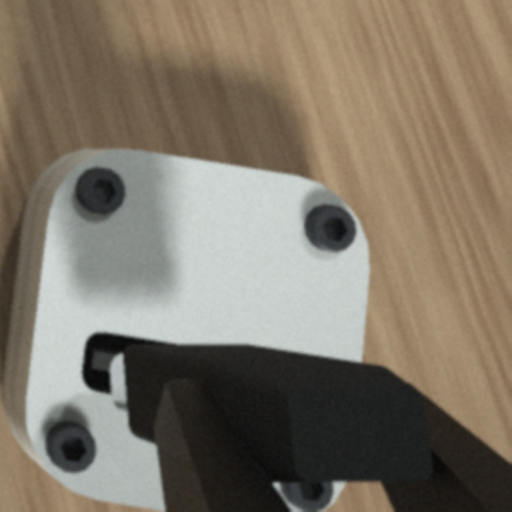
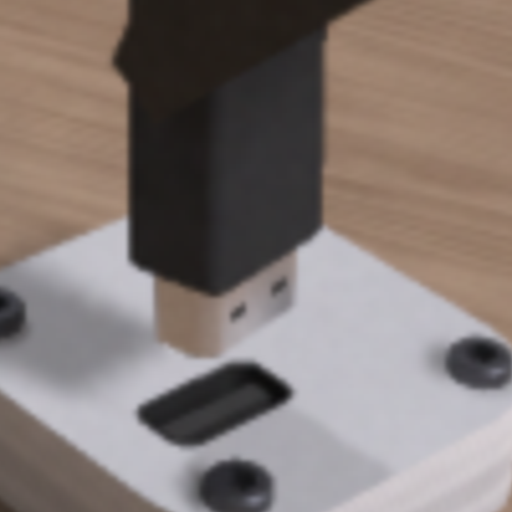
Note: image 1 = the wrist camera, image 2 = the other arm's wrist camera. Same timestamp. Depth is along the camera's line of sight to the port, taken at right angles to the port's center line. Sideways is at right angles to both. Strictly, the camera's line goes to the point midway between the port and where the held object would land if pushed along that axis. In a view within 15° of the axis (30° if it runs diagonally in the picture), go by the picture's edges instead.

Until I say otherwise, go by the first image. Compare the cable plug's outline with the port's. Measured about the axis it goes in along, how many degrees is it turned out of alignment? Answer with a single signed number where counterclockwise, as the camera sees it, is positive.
+9 degrees
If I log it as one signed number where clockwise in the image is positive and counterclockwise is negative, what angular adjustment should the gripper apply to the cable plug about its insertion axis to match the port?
9°
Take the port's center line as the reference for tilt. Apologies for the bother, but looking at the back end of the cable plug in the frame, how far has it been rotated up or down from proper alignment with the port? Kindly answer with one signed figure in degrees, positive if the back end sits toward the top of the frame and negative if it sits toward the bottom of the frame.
+5°
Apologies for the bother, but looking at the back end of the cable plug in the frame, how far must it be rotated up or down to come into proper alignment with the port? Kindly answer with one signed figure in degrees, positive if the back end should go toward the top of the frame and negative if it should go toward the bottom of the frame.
-5°
